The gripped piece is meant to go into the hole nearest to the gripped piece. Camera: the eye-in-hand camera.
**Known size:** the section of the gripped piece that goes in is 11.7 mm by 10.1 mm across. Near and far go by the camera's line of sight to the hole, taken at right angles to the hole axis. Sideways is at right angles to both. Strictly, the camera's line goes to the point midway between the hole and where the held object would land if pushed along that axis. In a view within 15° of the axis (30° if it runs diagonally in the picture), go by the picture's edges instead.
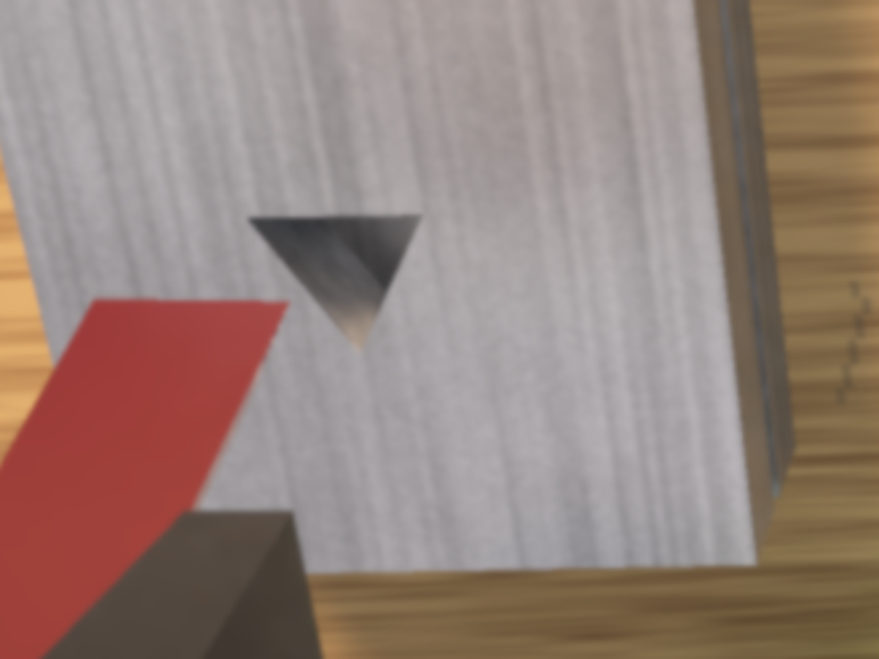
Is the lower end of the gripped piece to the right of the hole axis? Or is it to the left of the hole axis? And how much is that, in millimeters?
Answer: left, 3.1 mm

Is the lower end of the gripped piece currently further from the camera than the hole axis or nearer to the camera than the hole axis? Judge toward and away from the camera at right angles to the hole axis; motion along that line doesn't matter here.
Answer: nearer

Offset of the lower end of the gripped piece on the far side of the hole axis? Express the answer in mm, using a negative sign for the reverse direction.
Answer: -3.2

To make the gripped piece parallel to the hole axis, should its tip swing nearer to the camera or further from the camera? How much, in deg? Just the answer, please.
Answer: further, 15°

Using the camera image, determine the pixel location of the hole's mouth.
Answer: [342, 262]

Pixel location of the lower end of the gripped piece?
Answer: [209, 340]

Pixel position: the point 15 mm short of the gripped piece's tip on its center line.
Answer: [111, 534]

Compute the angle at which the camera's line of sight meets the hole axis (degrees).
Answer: 32°

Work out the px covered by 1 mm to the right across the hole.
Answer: 15.1

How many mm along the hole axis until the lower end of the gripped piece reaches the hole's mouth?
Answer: 20.9 mm

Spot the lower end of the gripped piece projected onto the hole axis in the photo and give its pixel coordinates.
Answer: [223, 406]
